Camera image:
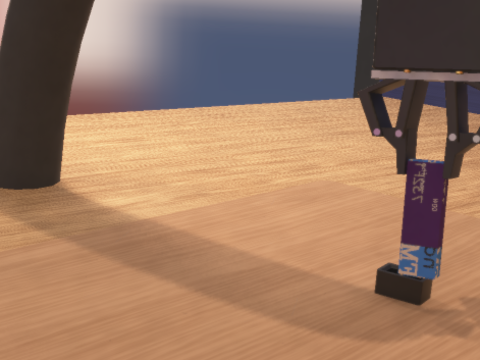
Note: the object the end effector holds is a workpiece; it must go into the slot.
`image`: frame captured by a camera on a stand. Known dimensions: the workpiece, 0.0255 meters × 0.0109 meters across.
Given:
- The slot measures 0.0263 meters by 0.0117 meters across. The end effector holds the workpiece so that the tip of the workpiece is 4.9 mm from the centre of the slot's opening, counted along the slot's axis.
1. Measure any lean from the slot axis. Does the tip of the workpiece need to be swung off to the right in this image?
No.
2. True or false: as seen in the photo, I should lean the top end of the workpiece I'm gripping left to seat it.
False
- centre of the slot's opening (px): (405, 271)
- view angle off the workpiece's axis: 78°
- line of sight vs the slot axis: 70°
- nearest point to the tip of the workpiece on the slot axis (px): (405, 265)
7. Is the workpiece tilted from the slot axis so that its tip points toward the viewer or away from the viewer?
toward
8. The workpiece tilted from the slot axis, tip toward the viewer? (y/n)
yes
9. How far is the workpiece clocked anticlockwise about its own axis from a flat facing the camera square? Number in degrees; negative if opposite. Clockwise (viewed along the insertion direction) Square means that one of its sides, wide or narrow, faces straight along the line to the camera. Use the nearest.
-17
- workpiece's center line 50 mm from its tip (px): (425, 202)
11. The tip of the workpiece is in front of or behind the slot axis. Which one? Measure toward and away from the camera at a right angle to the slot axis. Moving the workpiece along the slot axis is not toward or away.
in front
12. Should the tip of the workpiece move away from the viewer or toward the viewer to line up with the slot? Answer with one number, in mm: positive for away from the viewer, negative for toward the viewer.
19
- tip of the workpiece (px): (418, 276)
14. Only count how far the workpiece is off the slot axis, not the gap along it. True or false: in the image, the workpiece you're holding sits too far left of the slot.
False
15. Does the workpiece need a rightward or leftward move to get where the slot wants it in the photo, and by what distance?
Leftward, 9 mm
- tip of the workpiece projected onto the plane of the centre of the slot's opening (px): (417, 282)
